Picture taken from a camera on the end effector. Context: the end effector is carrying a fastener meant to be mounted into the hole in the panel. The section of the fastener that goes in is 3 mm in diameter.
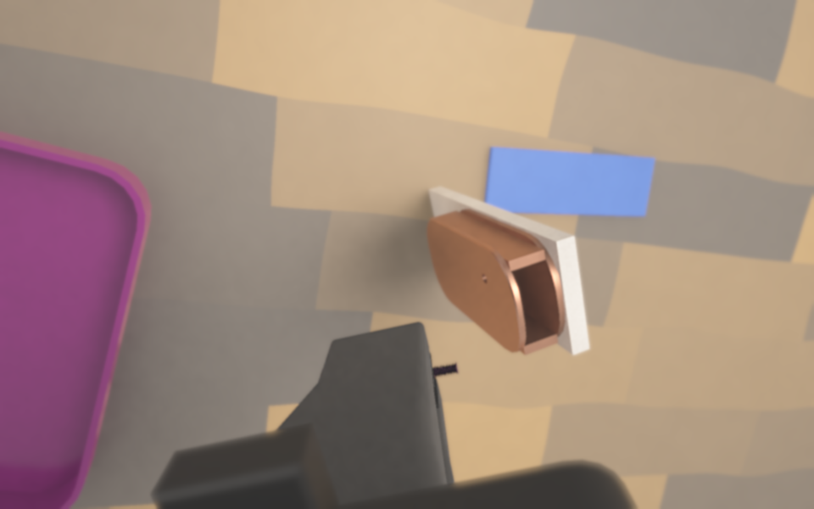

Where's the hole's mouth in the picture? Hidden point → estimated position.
(484, 278)
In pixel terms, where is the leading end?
(457, 367)
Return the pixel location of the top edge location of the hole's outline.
(482, 273)
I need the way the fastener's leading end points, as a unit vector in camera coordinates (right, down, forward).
[0.98, -0.19, -0.07]
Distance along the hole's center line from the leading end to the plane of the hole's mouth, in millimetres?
26 mm
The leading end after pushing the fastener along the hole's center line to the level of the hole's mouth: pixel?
(552, 332)
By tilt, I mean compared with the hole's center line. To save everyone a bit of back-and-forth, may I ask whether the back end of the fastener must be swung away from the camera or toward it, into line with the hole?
Toward
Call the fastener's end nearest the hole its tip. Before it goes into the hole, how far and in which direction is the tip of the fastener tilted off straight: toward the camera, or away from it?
16° toward the camera
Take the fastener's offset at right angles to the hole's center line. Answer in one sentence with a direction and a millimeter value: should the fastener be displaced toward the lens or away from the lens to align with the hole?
It should be displaced 33 mm away from the lens.
